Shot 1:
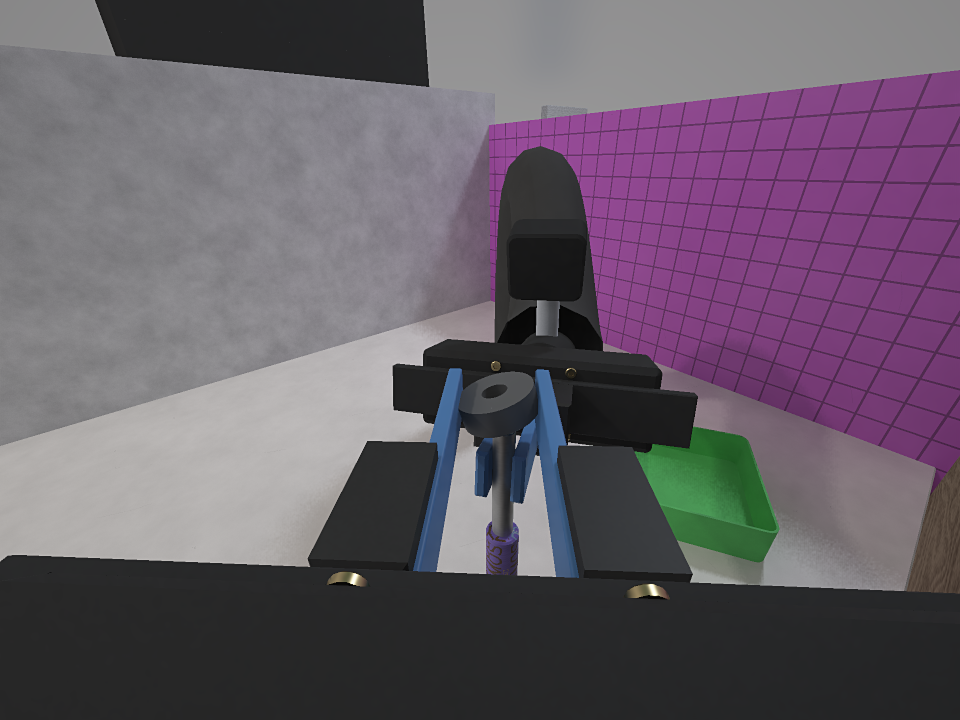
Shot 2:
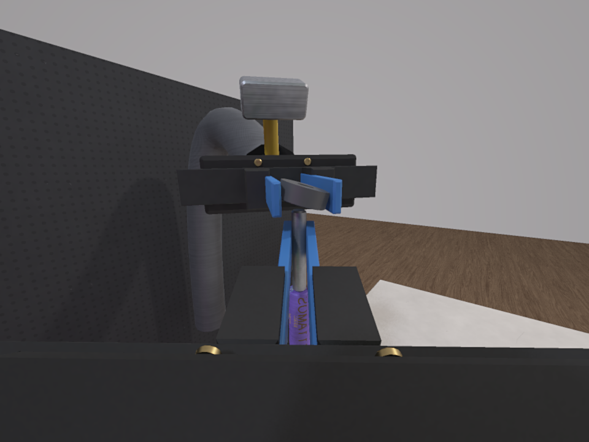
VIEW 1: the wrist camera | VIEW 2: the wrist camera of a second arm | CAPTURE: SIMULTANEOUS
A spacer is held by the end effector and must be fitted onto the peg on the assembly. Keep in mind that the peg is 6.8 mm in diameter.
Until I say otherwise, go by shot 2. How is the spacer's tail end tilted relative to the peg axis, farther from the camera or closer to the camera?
Farther
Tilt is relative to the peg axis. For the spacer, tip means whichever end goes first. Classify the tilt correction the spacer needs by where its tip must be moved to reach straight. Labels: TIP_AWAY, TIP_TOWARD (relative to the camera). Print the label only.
TIP_AWAY
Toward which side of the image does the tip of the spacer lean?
Left
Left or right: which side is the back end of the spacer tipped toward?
Right
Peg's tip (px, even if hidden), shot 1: (504, 427)
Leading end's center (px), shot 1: (501, 414)
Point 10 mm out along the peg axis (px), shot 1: (504, 396)
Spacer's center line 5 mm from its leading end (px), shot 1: (497, 399)
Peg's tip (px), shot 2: (298, 209)
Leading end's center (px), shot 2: (300, 202)
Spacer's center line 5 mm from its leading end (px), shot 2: (303, 191)
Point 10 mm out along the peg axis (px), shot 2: (298, 187)
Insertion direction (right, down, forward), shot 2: [0.01, 0.96, 0.27]
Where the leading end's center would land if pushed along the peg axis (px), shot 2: (300, 210)
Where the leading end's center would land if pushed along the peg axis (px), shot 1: (501, 425)
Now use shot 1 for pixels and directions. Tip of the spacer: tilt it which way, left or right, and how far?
16° to the left
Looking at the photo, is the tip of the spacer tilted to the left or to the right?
To the right.
